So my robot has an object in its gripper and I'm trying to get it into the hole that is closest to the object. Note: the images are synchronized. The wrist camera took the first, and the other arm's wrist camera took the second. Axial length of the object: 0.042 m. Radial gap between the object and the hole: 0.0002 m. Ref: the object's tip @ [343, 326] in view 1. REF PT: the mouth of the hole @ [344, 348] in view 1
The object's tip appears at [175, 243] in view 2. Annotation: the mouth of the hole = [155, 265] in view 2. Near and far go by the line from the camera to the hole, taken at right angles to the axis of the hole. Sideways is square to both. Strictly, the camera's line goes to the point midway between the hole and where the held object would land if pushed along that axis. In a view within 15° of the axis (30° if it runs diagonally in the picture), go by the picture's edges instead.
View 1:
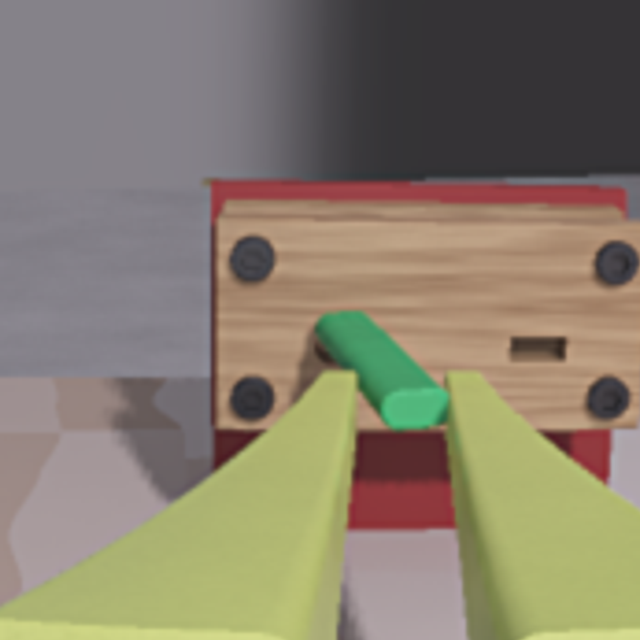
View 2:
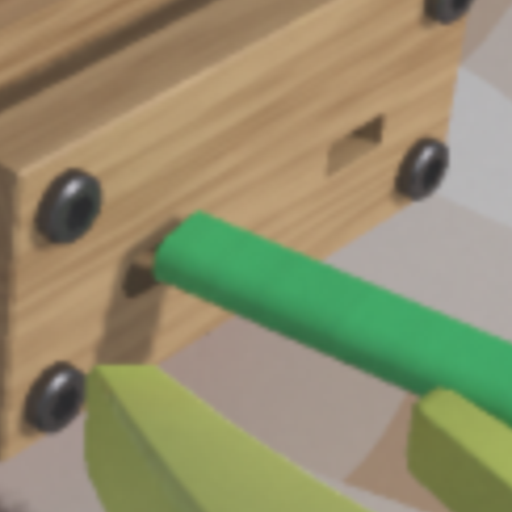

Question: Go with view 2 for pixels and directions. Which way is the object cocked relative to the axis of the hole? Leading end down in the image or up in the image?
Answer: Down
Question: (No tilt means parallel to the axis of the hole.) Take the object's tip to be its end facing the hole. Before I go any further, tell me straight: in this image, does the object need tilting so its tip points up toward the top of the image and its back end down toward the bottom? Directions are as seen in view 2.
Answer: Yes
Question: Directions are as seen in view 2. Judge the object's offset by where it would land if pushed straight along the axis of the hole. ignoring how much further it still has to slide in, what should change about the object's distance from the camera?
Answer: make it farther
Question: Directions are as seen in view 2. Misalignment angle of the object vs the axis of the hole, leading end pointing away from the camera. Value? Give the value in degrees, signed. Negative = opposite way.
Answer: -7
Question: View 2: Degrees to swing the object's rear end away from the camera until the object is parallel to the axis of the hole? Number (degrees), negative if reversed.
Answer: -7
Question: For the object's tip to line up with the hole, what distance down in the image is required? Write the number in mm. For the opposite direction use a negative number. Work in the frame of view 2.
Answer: 2.6
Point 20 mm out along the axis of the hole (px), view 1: [349, 384]
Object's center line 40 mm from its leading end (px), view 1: [413, 405]
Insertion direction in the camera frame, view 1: [-0.08, -0.14, 0.99]
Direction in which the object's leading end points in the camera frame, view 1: [-0.25, -0.14, 0.96]
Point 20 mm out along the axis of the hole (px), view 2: [330, 370]
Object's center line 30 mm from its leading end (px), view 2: [485, 378]
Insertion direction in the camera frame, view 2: [-0.65, -0.40, 0.65]
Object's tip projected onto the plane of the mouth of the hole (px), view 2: [156, 232]
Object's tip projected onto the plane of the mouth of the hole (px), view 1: [342, 323]
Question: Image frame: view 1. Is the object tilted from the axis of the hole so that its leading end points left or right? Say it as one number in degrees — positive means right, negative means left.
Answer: -10
